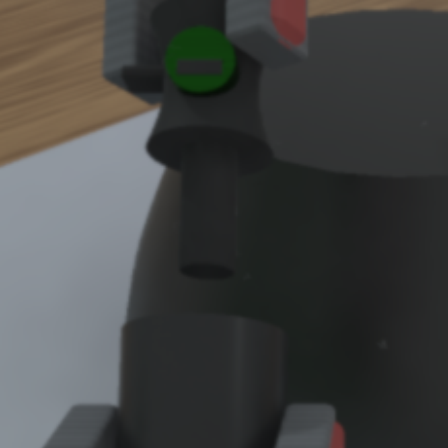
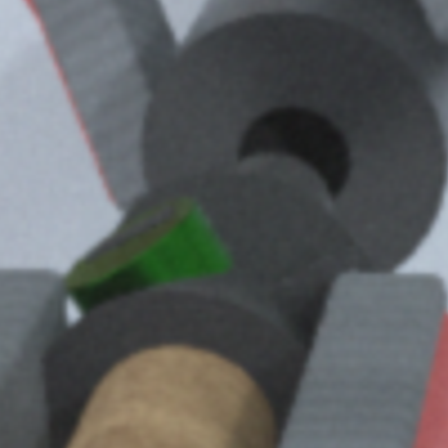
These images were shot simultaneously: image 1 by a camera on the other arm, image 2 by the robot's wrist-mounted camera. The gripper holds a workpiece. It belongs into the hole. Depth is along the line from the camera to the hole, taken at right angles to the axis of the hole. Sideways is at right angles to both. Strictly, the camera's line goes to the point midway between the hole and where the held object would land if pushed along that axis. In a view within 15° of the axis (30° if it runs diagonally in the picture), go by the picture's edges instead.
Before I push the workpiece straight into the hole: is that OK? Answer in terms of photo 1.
Yes. It's lined up and straight, so push it straight in.
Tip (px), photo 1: (207, 271)
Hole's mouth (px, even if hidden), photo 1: (205, 334)
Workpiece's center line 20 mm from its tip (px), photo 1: (211, 128)
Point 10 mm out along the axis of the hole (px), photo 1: (207, 261)
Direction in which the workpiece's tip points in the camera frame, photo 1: [0.00, 0.99, -0.14]
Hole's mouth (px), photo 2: (294, 159)
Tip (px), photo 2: (276, 203)
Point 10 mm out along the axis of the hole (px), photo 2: (273, 211)
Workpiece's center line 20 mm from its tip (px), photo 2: (226, 324)
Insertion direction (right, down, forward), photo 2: [0.00, -0.42, 0.91]
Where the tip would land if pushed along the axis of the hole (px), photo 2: (294, 159)
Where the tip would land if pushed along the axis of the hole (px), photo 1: (205, 334)
